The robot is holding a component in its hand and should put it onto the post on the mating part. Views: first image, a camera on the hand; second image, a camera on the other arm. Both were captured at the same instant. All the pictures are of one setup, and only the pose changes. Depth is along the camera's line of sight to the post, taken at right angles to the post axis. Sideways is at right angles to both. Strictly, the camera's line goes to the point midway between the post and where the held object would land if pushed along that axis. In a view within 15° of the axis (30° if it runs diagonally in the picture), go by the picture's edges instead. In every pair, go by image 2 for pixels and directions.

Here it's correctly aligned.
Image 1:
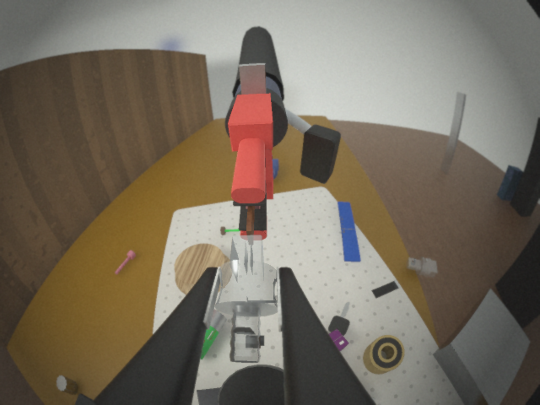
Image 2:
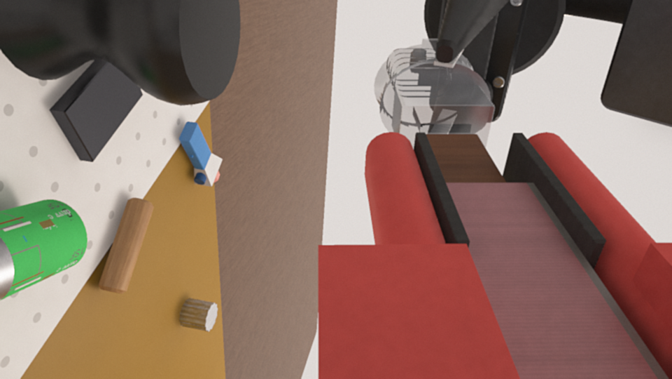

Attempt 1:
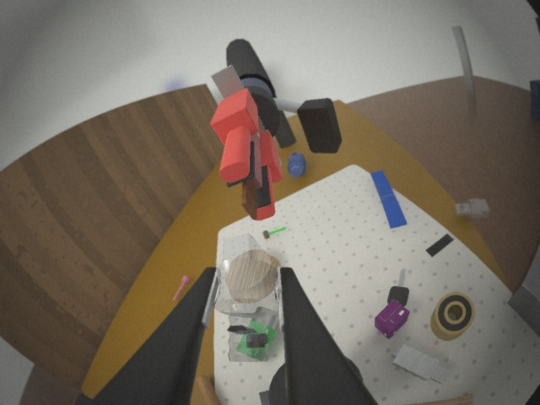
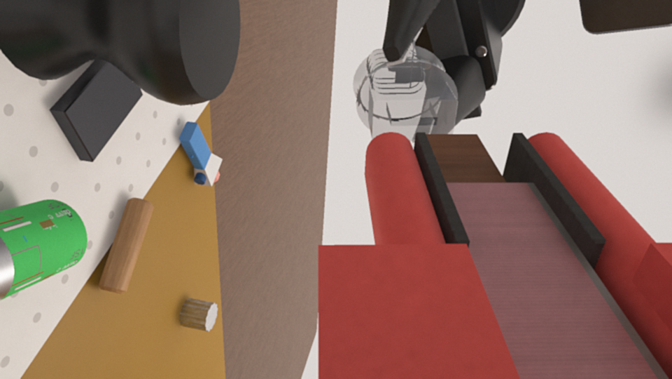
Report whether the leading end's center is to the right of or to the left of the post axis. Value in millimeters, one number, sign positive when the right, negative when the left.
-7.2
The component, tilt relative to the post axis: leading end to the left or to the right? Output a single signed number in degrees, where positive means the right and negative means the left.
0
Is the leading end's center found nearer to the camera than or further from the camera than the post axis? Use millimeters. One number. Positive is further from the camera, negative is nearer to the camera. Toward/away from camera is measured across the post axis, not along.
0.9
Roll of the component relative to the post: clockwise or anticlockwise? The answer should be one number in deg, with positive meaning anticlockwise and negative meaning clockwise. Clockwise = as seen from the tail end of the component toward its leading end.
-1
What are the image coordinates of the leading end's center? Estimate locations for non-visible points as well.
(414, 121)
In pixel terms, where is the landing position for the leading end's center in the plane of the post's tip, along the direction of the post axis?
(426, 152)
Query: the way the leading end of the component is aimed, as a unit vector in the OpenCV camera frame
[0.03, 0.55, -0.83]

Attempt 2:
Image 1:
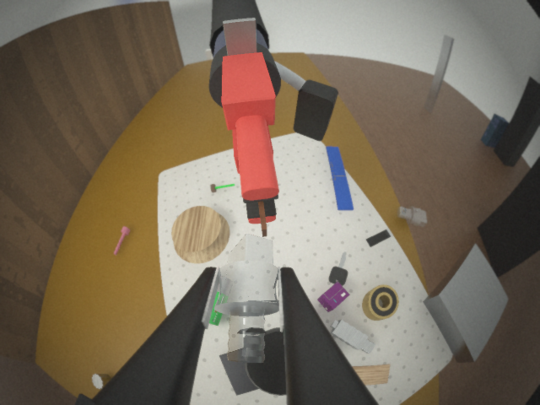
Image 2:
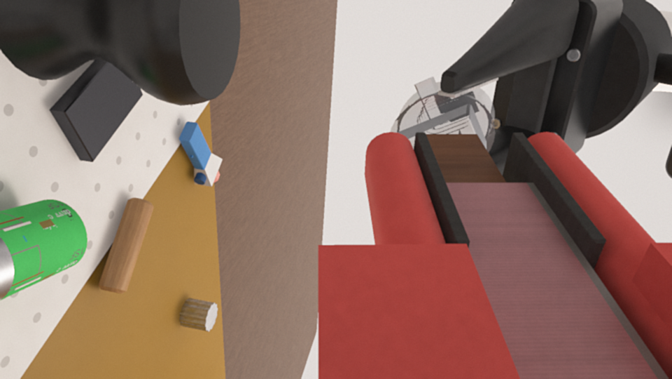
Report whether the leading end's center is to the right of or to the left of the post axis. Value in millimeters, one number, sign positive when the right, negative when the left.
-5.6
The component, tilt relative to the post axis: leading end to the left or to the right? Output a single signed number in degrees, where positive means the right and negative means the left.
-12
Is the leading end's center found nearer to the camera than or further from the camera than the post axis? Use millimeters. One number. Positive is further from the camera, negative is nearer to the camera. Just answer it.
6.9
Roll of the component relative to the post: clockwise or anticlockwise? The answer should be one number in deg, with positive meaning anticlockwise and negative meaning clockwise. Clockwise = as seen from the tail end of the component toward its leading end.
-30
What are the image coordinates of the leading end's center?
(435, 155)
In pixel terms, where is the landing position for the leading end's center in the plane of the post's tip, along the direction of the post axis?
(439, 166)
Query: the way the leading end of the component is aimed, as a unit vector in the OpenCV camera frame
[-0.28, 0.43, -0.86]

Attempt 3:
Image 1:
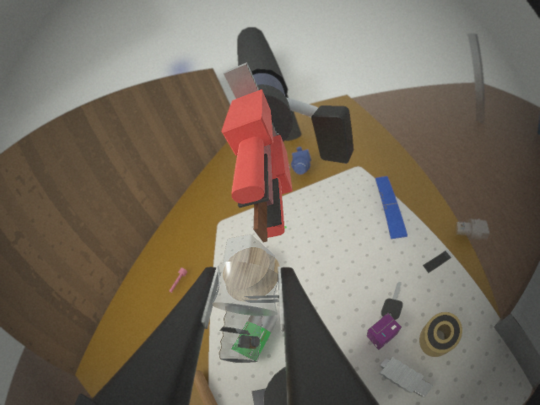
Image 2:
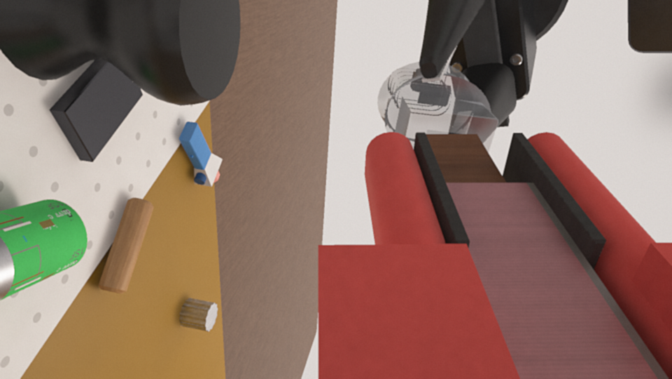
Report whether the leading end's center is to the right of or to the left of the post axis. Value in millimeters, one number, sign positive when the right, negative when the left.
0.1
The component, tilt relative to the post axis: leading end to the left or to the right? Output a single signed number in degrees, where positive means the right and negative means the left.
4
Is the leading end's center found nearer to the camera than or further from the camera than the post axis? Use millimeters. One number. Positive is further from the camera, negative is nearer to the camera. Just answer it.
4.1
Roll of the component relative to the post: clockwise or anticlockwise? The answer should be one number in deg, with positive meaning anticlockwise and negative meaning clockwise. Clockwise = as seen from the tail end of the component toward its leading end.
7
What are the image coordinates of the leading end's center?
(450, 137)
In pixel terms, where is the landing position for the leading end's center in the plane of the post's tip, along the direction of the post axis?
(456, 149)
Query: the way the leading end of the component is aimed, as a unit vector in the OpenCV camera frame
[0.05, 0.47, -0.88]
